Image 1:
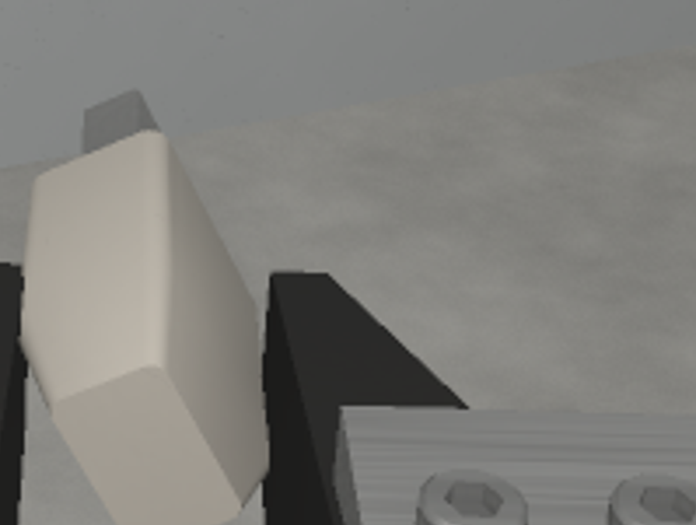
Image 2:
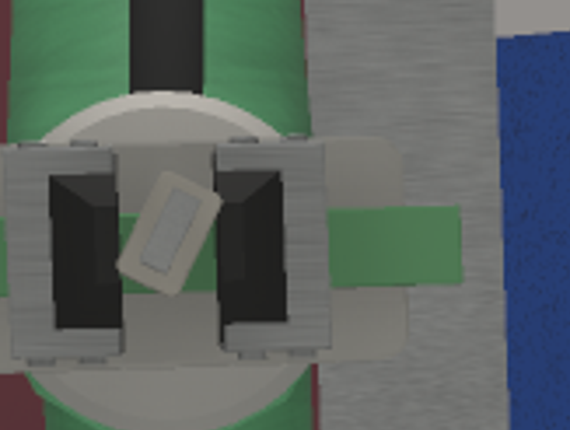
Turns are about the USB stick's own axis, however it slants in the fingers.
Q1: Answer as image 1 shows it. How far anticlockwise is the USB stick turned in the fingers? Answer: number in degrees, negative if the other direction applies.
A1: 27.5
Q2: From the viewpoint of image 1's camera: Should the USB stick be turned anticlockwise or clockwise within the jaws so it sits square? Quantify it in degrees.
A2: clockwise, 27.5°
